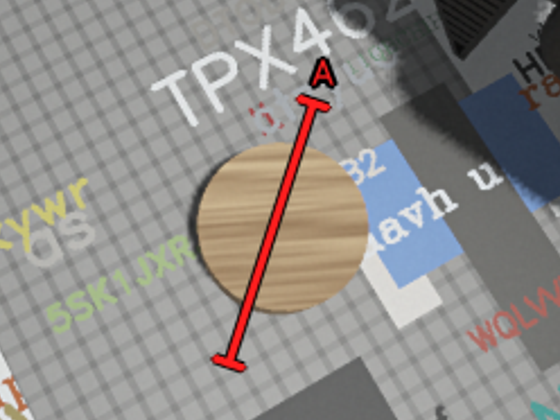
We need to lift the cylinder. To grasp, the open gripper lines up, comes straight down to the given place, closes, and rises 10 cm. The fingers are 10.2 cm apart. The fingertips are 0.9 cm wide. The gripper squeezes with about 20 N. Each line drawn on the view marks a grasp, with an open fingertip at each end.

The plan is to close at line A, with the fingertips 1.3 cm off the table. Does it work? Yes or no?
Yes
